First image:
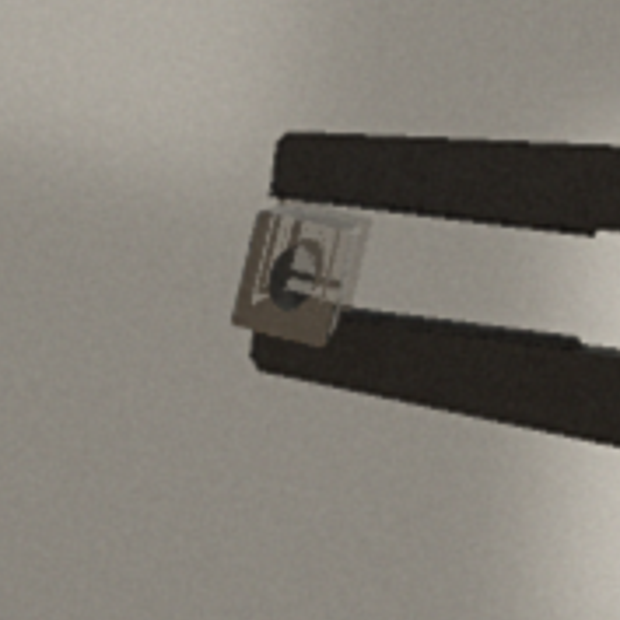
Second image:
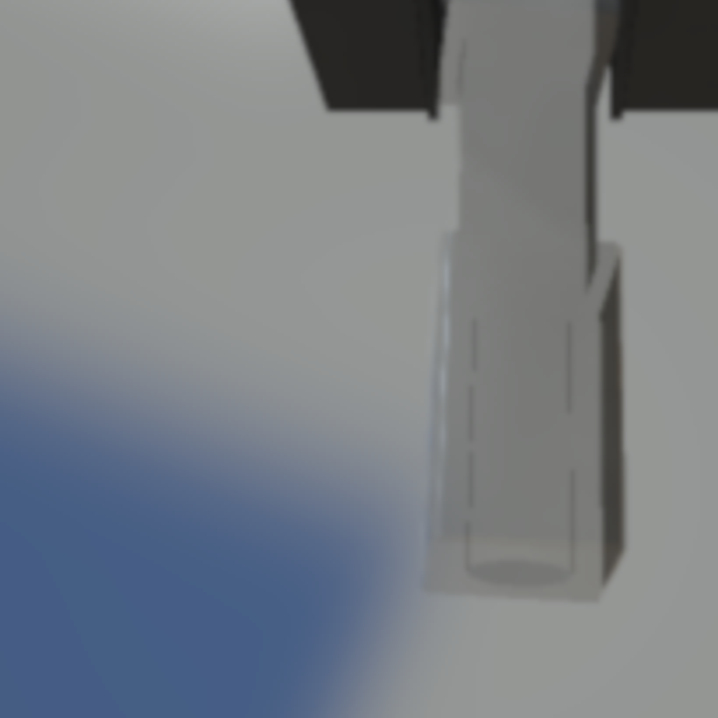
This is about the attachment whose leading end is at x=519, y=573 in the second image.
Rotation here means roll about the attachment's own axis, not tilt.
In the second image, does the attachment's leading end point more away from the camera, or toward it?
Toward
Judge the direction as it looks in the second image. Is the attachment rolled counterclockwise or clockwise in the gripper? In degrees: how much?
7° clockwise
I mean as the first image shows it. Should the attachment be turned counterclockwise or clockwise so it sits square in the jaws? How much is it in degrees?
7° counterclockwise
